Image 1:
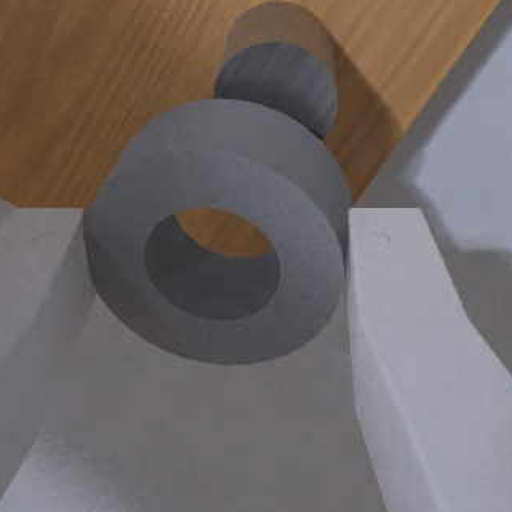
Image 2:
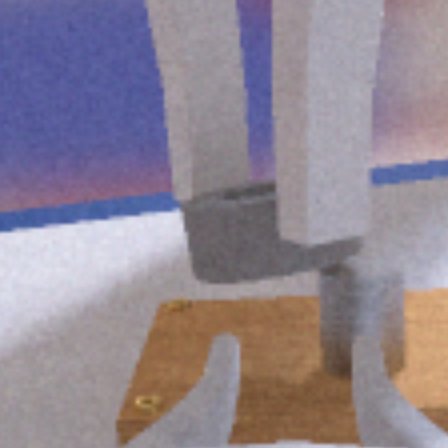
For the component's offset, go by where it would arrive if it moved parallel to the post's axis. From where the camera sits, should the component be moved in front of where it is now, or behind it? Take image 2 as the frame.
behind
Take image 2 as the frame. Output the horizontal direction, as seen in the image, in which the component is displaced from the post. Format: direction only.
left
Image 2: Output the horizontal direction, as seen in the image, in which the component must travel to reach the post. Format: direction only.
right
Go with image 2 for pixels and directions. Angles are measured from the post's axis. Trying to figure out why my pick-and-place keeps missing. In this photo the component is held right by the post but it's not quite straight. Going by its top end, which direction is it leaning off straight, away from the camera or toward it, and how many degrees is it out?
Away from the camera, 4°
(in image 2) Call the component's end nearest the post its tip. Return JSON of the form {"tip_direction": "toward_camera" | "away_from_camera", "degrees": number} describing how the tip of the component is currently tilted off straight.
{"tip_direction": "toward_camera", "degrees": 4}
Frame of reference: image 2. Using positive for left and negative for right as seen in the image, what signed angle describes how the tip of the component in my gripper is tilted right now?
-8°
